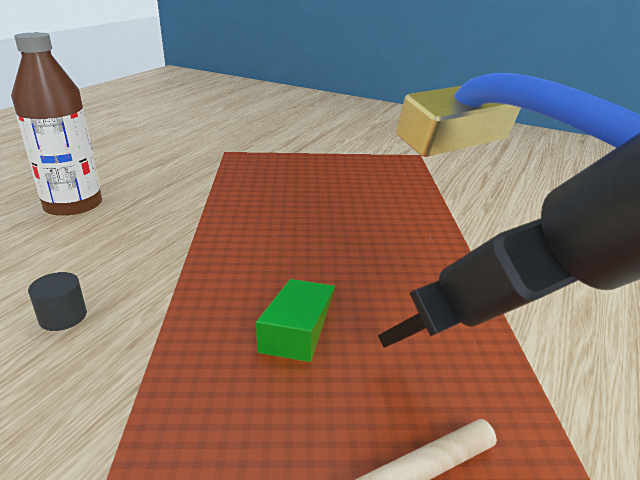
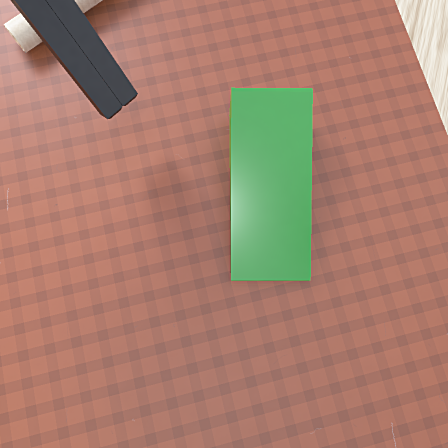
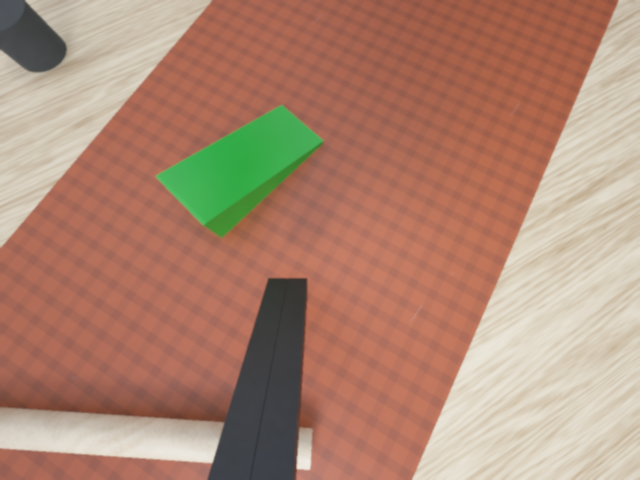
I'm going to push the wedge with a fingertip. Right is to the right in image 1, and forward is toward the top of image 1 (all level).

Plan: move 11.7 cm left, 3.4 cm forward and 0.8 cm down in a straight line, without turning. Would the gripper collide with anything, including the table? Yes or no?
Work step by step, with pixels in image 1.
Path of the gripper's tip: (390, 337) to (231, 312)
Height above the table: 2.7 cm to 1.9 cm
After 4.8 cm, a finger hits the wedge at (313, 326).
Answer: Yes
